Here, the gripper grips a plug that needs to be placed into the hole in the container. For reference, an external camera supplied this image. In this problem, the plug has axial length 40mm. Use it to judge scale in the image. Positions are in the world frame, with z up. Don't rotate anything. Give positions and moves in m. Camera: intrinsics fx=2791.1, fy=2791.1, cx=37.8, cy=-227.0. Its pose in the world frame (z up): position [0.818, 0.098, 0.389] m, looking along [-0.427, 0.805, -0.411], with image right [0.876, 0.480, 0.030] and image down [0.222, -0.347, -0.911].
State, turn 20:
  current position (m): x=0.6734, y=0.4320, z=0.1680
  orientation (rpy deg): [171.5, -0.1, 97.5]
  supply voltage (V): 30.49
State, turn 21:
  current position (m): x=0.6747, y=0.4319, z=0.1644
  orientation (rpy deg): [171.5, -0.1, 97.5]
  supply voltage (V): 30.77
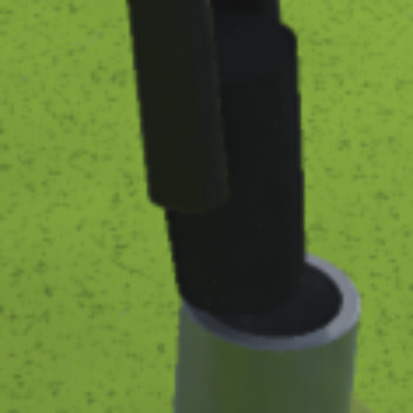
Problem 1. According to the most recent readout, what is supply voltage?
30.77 V
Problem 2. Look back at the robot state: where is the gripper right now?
x=0.6747, y=0.4319, z=0.1644
